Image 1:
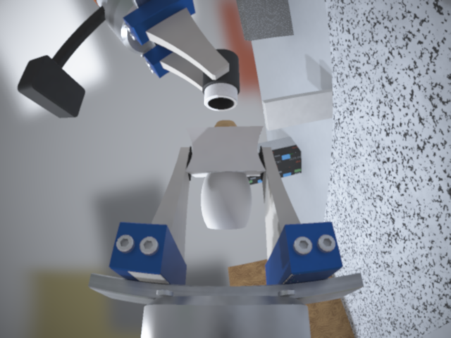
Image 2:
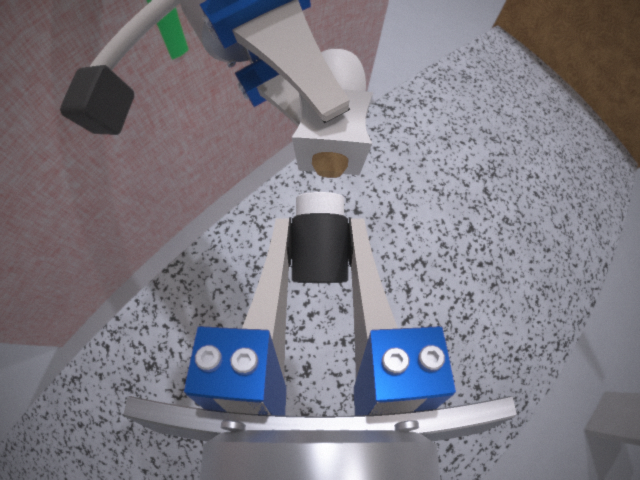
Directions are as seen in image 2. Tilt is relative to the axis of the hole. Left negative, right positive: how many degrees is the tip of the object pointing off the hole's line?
-4.5°

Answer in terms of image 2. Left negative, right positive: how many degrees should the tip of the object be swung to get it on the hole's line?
4.5°

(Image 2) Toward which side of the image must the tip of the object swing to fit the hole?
Right

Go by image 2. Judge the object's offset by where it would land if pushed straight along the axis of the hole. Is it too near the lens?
No

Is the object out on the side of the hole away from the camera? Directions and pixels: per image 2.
Yes

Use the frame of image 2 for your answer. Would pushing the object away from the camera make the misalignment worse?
Yes

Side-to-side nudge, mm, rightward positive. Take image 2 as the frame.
-4 mm

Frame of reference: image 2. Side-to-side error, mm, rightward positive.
4 mm
